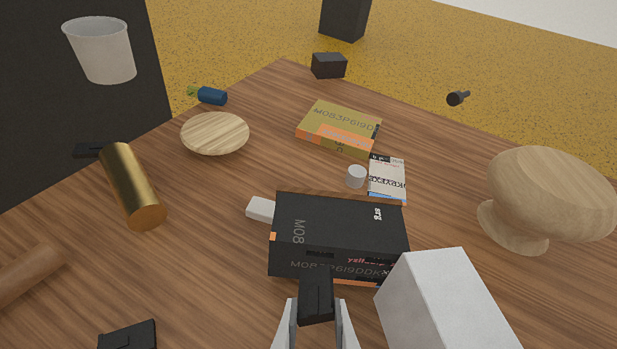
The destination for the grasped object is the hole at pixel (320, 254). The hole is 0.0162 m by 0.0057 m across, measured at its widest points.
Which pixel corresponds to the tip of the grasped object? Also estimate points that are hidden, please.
(316, 270)
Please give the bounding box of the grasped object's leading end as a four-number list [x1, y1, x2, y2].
[299, 263, 332, 276]
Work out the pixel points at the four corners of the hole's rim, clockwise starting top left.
(306, 250), (335, 253), (333, 258), (305, 255)
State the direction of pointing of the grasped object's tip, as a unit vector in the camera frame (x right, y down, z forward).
[0.03, -0.51, 0.86]
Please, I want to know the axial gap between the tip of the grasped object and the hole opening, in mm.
15.3
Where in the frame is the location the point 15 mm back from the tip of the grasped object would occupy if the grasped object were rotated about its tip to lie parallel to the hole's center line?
(315, 300)
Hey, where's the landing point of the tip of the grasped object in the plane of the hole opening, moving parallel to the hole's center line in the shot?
(317, 243)
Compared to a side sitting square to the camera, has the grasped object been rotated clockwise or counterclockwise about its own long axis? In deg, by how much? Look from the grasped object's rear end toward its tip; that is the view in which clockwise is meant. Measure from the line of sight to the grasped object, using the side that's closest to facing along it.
20° counterclockwise
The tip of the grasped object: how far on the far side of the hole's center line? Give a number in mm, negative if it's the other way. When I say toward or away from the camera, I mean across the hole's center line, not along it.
-10.9
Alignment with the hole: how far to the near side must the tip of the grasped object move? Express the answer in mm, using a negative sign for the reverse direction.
-10.9
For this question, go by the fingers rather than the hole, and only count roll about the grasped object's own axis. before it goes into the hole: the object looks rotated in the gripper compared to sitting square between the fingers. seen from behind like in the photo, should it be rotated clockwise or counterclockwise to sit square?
clockwise
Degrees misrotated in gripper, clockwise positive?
-20°
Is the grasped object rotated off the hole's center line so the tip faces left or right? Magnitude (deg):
1° left
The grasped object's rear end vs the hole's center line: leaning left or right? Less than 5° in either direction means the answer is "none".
none
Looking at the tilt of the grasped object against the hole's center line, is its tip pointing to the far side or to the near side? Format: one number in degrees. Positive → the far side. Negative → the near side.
+13
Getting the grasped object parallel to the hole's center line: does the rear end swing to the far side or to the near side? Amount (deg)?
13° to the far side
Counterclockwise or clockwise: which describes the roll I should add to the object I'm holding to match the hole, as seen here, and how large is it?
Clockwise, 28°.
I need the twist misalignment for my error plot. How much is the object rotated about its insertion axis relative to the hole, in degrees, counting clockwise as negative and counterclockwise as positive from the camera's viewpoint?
28°
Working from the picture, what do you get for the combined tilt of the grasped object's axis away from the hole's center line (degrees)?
13
